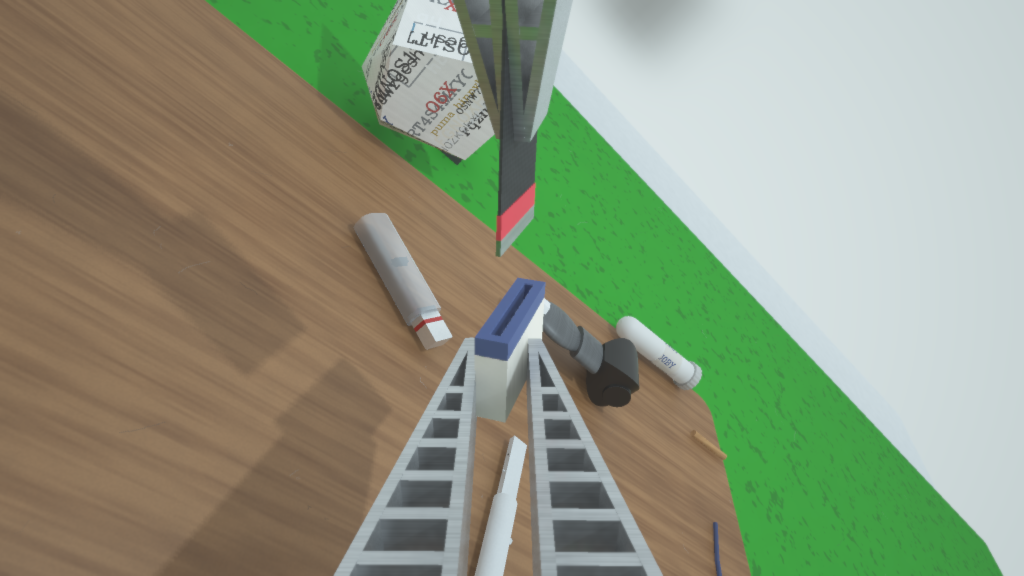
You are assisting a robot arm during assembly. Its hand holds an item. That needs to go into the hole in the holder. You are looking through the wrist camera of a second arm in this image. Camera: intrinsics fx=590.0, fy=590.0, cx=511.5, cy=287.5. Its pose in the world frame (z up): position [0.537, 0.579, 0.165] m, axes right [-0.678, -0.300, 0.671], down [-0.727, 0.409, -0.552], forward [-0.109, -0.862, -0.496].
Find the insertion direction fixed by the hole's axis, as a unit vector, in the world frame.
[-0.68, 0.00, -0.74]
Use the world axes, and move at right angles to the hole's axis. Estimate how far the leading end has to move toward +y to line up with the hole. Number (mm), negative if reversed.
0.0
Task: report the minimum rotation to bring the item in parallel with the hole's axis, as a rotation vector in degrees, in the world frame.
[0, 0, 0]
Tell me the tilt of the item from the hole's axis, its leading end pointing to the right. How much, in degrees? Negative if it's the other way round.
0
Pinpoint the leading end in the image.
(516, 235)
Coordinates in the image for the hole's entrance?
(513, 307)
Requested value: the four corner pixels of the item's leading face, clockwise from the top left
(529, 217), (533, 217), (500, 256), (495, 256)
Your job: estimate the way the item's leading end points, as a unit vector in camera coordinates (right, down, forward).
[-0.03, 0.90, 0.44]
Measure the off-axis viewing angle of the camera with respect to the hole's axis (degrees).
62
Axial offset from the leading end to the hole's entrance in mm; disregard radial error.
20.7 mm
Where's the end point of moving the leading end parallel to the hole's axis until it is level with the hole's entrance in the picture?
(513, 307)
